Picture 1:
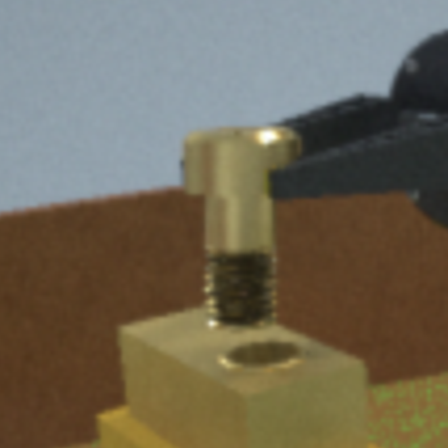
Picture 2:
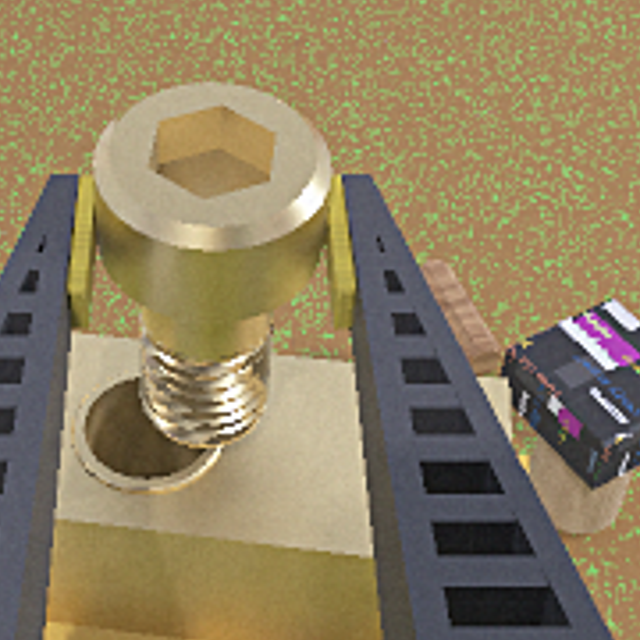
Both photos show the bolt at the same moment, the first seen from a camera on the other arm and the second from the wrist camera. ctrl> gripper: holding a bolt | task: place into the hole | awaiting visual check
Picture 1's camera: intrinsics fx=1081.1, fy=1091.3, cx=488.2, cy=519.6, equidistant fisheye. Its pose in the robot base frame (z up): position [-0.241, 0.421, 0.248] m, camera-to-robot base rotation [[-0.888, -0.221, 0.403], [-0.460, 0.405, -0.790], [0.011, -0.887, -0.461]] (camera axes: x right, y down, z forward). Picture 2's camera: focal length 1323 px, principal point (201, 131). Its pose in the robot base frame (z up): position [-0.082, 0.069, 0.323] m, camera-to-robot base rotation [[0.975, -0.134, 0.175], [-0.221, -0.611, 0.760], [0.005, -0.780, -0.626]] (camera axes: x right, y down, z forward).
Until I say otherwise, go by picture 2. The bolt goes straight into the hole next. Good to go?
Not yet. Tilt the bolt's tail end 4 deg away from the camera, pivoting on its lower end. Move the bolt 8.8 mm left. Then slide it straight in.
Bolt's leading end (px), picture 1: (242, 322)
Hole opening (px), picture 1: (264, 352)
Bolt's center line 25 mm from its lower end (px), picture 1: (241, 233)
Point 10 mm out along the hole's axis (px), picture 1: (261, 317)
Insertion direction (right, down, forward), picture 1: [-0.01, 0.89, 0.46]
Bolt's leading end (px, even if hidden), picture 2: (204, 396)
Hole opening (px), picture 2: (148, 425)
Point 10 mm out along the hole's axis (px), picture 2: (147, 384)
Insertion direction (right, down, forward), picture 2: [0.00, 0.78, 0.63]
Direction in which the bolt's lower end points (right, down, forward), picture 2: [-0.02, 0.73, 0.68]
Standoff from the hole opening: 6.9 mm
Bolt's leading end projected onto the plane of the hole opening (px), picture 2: (204, 425)
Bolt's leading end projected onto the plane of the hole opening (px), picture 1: (244, 346)
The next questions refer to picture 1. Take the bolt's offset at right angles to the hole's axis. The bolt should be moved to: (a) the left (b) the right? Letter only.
b
